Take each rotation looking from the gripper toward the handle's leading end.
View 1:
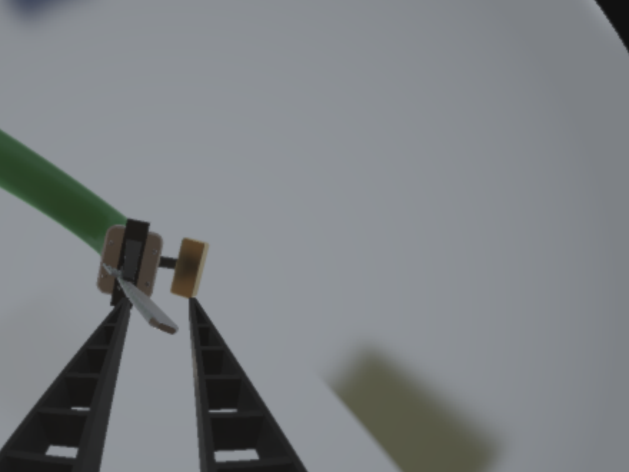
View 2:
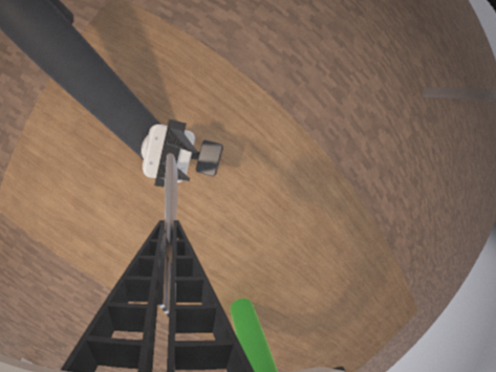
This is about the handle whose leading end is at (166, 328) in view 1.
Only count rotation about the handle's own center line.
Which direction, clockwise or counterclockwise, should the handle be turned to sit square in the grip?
clockwise
